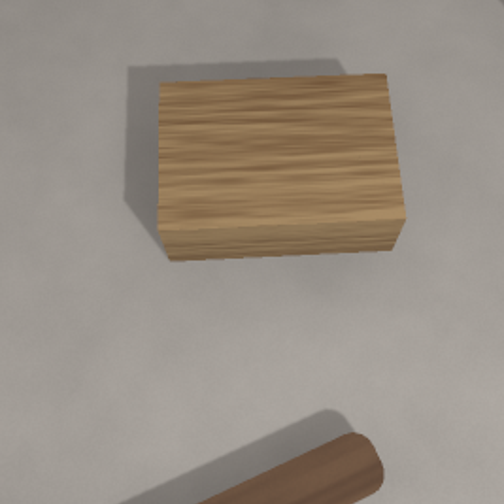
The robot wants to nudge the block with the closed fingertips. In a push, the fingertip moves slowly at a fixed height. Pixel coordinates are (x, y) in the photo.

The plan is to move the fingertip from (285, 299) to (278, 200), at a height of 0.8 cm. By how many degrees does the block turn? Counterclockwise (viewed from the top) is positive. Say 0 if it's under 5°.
0
